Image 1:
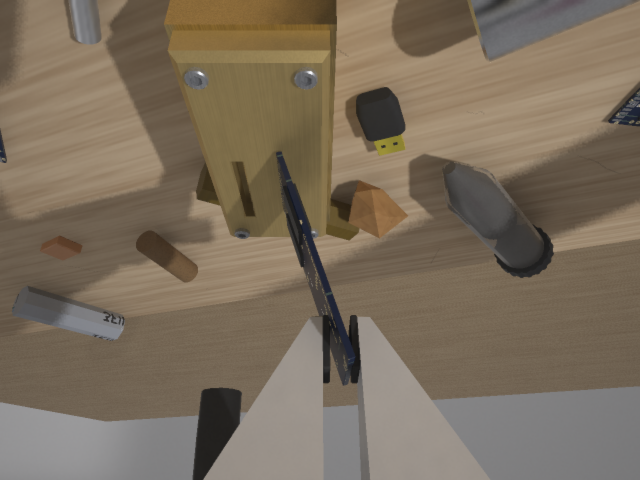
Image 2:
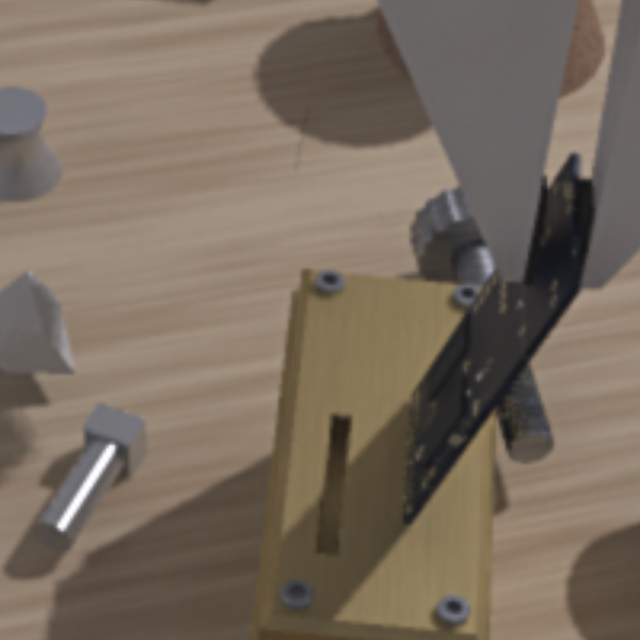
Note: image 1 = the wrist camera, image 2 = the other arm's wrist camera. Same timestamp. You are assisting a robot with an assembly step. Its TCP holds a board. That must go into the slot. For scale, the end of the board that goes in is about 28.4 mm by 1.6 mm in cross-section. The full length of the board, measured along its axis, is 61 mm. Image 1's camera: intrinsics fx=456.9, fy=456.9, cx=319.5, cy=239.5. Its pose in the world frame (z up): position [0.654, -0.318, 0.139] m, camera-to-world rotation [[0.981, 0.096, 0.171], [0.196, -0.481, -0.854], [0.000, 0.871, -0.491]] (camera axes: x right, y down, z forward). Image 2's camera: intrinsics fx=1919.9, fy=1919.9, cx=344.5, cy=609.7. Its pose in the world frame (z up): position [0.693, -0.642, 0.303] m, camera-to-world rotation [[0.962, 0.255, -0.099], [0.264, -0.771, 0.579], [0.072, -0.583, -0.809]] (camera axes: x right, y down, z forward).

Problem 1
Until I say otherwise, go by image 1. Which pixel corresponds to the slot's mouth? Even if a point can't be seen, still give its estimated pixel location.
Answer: (244, 192)

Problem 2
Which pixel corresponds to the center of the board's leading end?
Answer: (282, 181)

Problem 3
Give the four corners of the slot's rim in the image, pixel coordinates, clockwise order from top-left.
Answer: (231, 162), (242, 162), (255, 217), (245, 217)

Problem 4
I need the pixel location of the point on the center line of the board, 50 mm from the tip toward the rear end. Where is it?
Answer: (334, 333)

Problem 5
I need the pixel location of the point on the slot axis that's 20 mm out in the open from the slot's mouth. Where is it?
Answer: (238, 247)

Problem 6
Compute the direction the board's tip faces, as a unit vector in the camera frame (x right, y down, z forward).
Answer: [-0.31, -0.83, 0.46]

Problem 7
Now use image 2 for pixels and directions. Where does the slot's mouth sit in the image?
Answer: (334, 482)

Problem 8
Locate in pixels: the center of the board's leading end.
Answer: (410, 459)

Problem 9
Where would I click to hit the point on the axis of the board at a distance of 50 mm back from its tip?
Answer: (544, 266)

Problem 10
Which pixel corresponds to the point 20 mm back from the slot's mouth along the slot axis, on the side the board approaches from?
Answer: (343, 402)

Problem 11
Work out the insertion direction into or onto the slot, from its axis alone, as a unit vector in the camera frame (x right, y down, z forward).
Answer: [-0.07, 0.58, 0.81]

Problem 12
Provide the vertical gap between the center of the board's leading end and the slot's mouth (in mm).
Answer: 0.5 mm

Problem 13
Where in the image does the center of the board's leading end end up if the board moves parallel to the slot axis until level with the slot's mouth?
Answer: (410, 460)

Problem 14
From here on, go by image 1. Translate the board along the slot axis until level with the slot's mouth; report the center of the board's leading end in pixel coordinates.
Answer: (282, 180)

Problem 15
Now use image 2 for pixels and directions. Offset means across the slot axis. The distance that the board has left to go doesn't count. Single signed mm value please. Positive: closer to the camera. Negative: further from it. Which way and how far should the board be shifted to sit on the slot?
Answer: 6.8

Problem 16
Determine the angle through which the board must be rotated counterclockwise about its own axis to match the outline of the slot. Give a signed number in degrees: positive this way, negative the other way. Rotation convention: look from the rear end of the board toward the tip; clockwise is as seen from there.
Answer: 0

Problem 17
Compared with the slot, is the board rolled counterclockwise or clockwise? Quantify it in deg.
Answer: 0°

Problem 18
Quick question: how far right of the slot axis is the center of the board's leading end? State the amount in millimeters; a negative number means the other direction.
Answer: +12.3

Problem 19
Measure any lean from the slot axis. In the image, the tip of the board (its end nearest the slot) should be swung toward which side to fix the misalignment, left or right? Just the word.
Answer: right

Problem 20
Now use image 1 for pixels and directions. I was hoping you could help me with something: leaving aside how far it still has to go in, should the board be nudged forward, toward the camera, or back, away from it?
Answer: back

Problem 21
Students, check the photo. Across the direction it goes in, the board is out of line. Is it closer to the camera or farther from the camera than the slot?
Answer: Closer
